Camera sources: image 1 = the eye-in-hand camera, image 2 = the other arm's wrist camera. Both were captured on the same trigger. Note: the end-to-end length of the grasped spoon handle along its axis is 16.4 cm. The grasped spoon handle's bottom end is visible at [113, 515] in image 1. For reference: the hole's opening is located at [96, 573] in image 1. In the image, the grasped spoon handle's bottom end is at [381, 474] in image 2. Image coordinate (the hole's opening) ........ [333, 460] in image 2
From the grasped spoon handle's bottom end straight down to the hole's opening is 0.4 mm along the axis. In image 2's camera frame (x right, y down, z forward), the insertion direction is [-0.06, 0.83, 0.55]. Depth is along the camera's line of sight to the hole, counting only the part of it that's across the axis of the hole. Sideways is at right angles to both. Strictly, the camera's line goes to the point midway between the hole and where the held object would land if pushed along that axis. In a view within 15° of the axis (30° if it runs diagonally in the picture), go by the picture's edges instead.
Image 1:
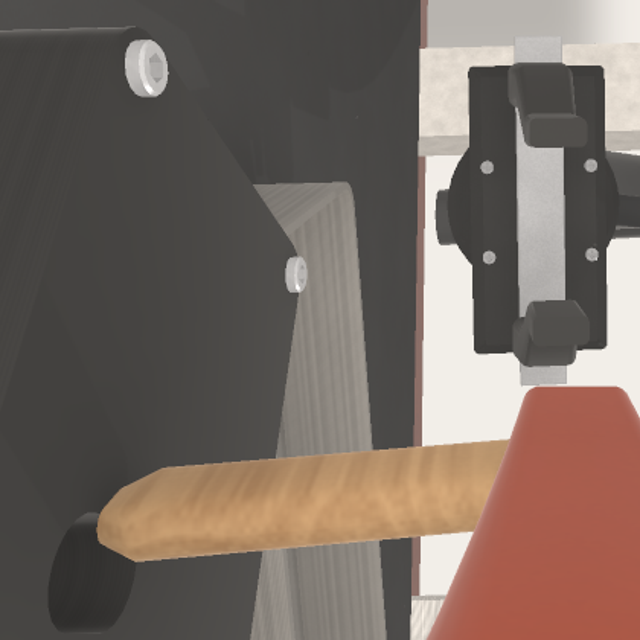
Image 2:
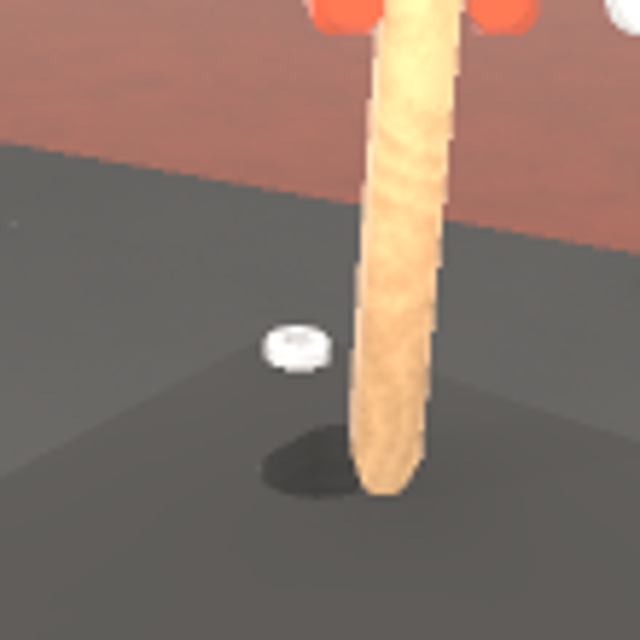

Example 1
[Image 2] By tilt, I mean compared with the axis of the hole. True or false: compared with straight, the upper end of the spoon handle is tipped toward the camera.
True
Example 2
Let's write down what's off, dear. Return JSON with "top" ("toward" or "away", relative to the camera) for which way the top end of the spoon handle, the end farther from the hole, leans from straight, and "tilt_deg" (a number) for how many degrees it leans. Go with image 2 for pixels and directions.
{"top": "toward", "tilt_deg": 4}
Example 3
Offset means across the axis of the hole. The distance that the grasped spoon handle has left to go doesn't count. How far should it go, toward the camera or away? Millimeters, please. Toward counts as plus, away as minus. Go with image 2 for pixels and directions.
-3 mm
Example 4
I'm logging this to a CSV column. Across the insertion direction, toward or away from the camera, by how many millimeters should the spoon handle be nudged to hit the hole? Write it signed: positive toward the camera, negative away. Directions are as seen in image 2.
-3
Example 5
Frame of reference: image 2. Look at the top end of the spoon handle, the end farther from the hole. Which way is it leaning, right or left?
Right
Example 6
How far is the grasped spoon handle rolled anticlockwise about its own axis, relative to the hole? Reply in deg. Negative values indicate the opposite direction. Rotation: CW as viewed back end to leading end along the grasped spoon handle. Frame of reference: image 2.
39
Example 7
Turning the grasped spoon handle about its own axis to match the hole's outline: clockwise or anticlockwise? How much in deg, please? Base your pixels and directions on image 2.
39 degrees clockwise
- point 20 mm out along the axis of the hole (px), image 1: [288, 568]
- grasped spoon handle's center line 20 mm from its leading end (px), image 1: [301, 499]
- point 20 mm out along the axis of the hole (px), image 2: [339, 264]
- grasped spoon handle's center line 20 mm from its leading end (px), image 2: [396, 283]
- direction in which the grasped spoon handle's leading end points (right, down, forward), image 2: [-0.09, 0.79, 0.60]
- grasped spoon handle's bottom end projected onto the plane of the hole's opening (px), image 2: [381, 478]
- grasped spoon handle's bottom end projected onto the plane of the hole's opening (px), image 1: [110, 515]
